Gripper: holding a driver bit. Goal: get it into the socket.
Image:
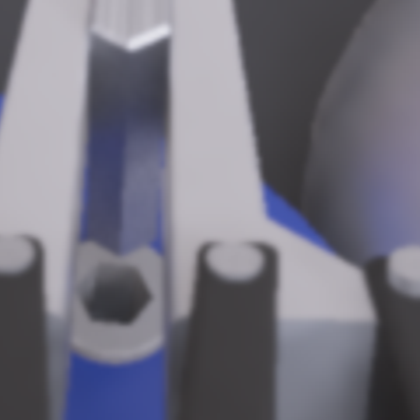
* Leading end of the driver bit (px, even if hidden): [121, 224]
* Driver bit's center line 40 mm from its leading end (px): [129, 41]
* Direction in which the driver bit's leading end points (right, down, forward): [-0.07, 0.65, 0.76]
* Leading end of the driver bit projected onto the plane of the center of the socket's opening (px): [112, 282]
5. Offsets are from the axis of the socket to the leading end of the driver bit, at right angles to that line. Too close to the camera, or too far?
Too far.
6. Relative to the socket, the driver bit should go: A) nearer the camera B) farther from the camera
A
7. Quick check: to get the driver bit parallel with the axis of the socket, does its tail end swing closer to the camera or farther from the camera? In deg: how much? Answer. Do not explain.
Farther, 6.1°
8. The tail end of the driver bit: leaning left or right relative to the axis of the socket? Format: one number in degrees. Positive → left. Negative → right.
+3.4
